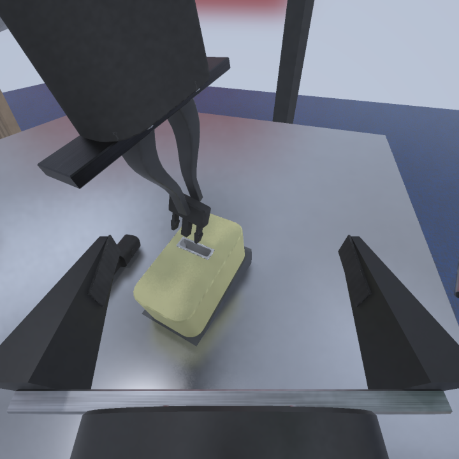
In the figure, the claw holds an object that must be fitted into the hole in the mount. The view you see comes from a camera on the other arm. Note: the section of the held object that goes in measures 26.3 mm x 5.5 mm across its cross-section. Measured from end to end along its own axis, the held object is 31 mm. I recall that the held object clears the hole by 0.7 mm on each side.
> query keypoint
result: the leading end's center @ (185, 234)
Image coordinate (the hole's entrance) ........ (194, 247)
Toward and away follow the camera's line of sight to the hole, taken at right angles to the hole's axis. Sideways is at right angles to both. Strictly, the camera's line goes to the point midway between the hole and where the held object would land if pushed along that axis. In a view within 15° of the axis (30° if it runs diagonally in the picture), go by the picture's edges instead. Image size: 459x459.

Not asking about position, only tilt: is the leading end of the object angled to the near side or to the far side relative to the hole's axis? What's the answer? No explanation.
Near side

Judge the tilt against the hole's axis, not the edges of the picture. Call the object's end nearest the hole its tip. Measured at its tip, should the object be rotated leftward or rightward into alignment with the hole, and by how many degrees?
Rightward, 21°
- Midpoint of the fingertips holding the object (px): (191, 206)
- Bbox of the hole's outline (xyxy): [178, 238, 212, 257]
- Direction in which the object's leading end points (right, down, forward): [-0.20, 0.77, 0.61]
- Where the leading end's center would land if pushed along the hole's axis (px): (191, 248)
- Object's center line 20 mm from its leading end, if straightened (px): (178, 217)
